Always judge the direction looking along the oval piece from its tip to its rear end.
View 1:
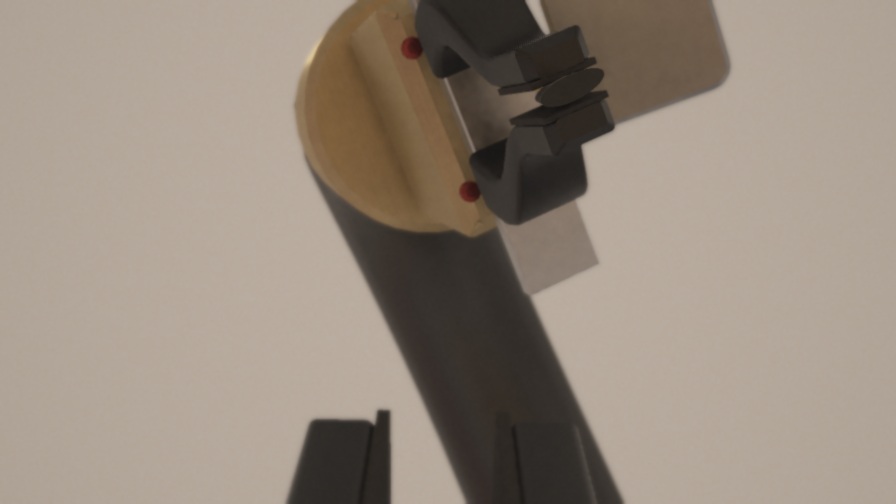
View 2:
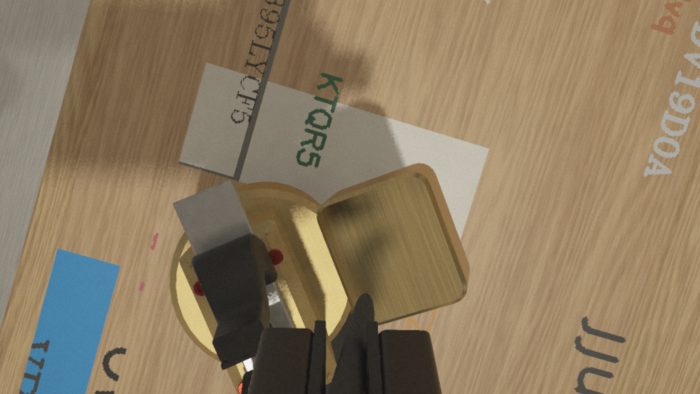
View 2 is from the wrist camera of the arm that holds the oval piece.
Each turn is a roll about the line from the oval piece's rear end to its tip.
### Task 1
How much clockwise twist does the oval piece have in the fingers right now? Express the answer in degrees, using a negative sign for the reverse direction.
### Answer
-5
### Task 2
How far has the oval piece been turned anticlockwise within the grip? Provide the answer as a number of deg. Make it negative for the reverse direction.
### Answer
5
